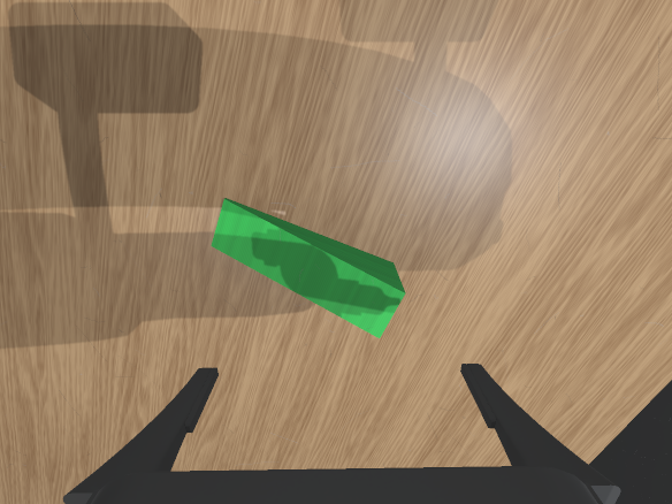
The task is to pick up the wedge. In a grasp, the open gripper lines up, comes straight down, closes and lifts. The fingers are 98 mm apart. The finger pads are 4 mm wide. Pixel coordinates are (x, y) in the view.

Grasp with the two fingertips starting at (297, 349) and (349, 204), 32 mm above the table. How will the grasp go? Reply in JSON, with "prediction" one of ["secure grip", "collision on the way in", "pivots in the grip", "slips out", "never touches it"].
{"prediction": "never touches it"}
